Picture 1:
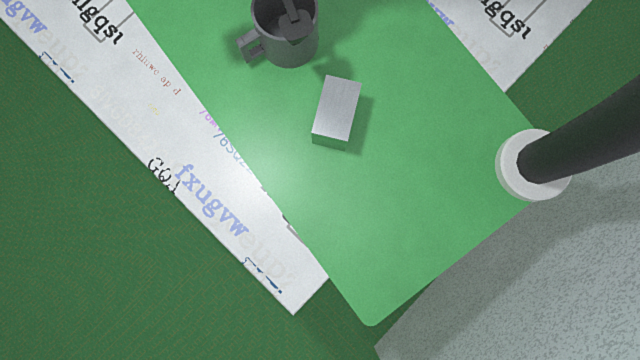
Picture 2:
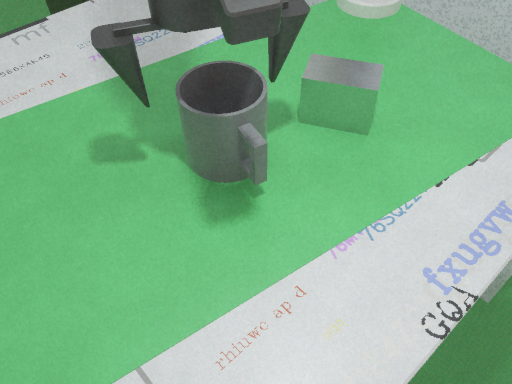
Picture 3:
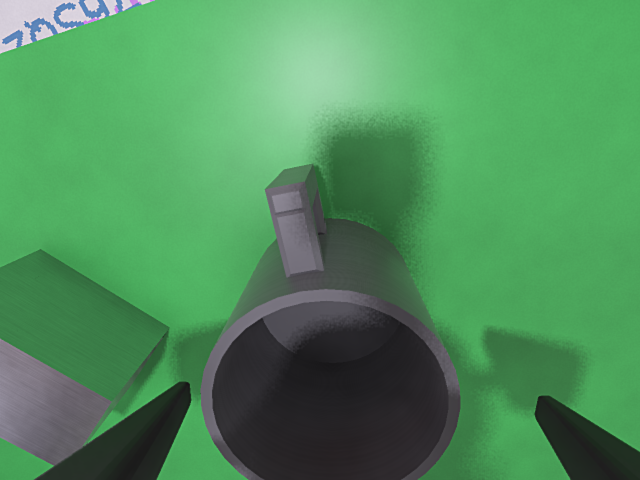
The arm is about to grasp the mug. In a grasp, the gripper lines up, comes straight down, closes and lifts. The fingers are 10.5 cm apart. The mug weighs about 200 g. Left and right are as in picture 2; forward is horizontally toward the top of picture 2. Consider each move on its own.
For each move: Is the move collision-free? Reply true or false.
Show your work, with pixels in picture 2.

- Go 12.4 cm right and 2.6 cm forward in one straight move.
Path of the gripper's tip: (211, 92) to (353, 72)
Height above the table: 7.8 cm to 7.8 cm
After 2.4 cm, a finger hits the mug at (176, 96).
Answer: false

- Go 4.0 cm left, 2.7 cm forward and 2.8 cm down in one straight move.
Path of the gripper's tip: (211, 92) to (173, 99)
Height above the table: 7.8 cm to 5.0 cm
After 0.7 cm, a finger hits the mug at (264, 77).
Answer: false

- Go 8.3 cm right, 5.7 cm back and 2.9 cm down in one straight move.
Path of the gripper's tip: (211, 92) to (312, 163)
Height above the table: 7.8 cm to 4.8 cm
Nothing is in the way.
Answer: true

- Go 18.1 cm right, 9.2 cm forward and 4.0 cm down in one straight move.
Path of the gripper's tip: (211, 92) to (393, 67)
Height above the table: 7.8 cm to 3.7 cm
After 2.4 cm, a finger hits the mug at (177, 102).
Answer: false
